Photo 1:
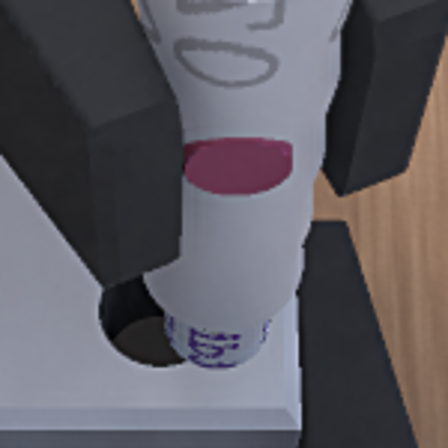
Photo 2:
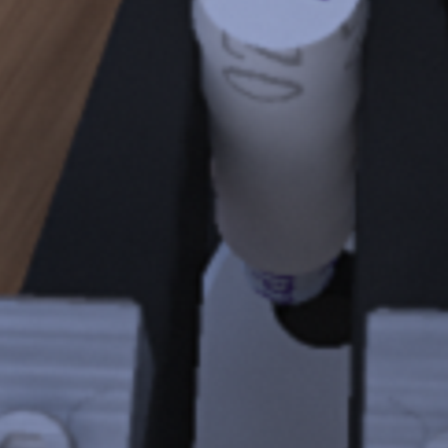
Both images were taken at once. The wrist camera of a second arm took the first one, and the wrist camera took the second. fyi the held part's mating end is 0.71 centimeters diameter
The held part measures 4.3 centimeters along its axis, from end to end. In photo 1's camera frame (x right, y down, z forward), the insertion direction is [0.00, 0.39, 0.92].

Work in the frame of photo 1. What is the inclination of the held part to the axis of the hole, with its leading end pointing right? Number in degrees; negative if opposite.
+1
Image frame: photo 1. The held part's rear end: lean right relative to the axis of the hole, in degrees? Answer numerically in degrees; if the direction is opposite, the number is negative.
-1
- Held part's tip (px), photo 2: (287, 262)
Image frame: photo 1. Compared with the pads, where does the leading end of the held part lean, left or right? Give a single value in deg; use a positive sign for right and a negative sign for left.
0
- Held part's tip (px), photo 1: (216, 323)
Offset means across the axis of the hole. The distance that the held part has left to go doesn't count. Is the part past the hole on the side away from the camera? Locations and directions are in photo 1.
No
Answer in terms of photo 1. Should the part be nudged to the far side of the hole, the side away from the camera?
Yes
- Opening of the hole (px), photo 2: (326, 296)
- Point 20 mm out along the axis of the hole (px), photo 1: (163, 162)
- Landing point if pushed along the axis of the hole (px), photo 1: (216, 326)
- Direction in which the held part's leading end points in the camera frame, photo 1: [0.01, 0.39, 0.92]
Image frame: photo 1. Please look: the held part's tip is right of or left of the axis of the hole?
Right
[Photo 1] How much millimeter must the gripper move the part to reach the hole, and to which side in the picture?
4 mm to the left
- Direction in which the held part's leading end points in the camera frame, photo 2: [0.00, 0.42, 0.91]
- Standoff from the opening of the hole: 0 mm
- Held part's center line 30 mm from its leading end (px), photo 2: (282, 81)
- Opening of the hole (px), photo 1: (160, 310)
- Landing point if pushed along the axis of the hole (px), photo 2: (288, 264)
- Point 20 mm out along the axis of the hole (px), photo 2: (326, 188)
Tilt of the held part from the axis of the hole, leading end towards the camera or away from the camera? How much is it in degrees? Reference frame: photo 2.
0°
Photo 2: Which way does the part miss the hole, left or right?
left
